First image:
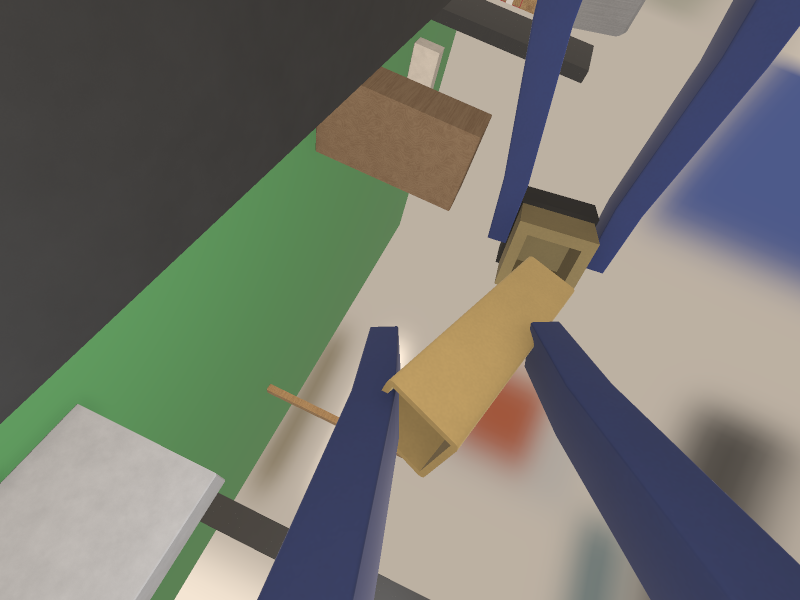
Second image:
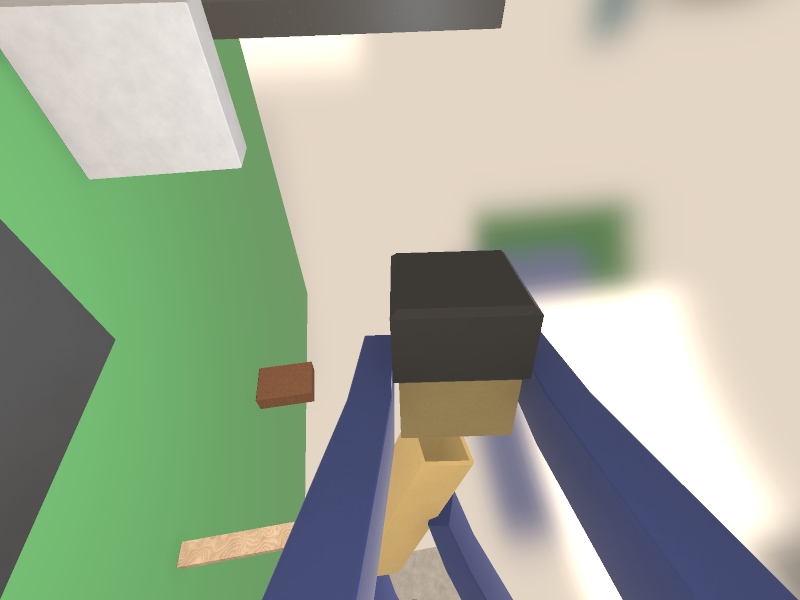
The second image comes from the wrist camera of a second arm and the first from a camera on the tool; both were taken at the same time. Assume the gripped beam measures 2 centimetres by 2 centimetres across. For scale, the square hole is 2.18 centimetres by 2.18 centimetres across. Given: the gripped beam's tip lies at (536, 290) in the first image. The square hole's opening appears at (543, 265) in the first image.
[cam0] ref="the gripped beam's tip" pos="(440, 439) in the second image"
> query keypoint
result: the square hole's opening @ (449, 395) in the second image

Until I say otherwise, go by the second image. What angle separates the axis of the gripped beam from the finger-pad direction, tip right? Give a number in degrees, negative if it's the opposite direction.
37

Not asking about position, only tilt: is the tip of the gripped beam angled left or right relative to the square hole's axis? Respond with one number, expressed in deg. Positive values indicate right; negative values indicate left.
20

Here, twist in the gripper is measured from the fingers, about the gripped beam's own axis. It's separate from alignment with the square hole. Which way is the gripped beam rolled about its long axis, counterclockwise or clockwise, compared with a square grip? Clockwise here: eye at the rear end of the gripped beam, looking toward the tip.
Clockwise

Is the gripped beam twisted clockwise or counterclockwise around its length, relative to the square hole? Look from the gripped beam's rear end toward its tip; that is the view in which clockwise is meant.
Clockwise
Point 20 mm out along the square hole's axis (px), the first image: (542, 290)
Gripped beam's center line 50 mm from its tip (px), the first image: (472, 359)
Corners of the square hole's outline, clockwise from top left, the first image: (527, 234), (581, 251), (557, 294), (508, 278)
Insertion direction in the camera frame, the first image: [0.31, -0.54, 0.78]
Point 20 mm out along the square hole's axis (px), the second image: (446, 437)
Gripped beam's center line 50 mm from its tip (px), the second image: (396, 514)
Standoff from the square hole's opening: 21.0 mm
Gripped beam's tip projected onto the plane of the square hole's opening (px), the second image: (441, 395)
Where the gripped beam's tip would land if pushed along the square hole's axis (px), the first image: (537, 264)
